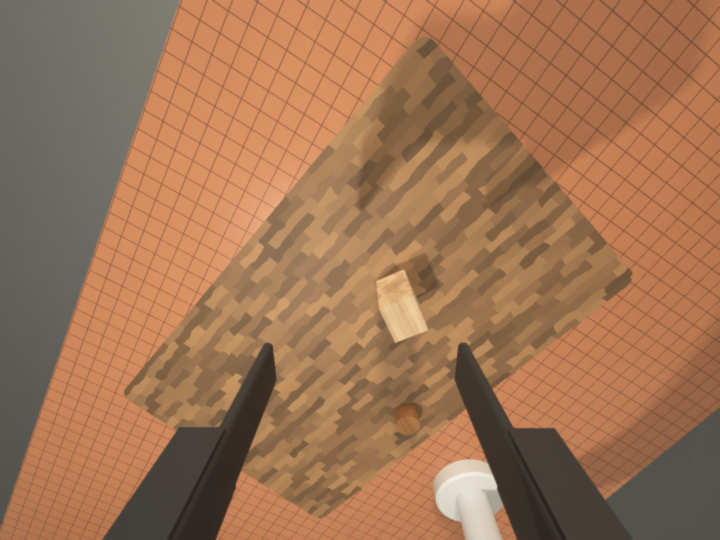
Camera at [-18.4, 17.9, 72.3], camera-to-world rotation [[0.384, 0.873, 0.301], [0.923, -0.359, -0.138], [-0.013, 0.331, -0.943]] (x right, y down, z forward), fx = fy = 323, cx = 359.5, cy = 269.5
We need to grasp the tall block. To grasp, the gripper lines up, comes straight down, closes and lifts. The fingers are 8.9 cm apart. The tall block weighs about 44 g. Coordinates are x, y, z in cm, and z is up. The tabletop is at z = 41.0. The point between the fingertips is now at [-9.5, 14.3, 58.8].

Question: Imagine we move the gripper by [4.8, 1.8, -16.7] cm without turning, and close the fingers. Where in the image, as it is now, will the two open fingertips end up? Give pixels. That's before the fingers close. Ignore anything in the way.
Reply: [355, 295] and [443, 295]

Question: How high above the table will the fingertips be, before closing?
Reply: 1.2 cm

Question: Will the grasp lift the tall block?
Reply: Yes

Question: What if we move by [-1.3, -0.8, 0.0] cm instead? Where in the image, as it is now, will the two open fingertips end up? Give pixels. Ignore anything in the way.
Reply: [247, 346] and [431, 346]
